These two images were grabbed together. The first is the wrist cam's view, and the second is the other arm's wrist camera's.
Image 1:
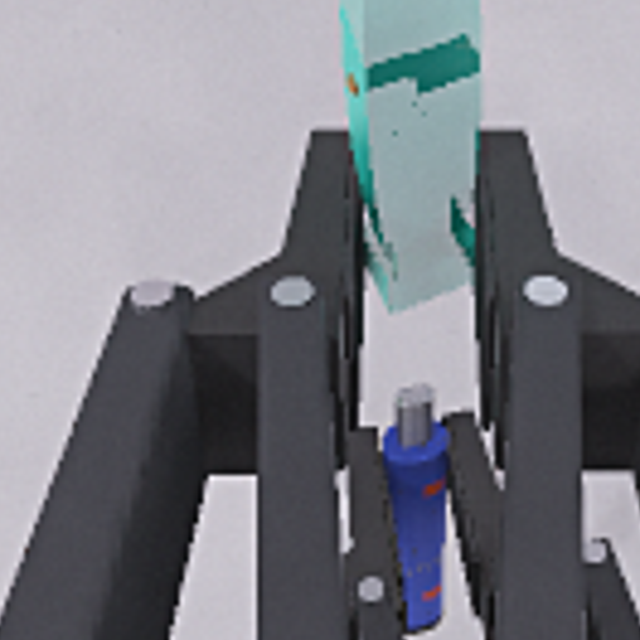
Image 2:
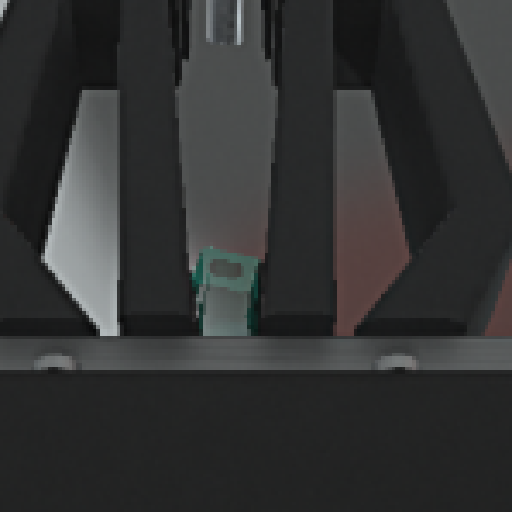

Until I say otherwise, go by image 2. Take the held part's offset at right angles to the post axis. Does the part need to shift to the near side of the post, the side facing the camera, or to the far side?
far
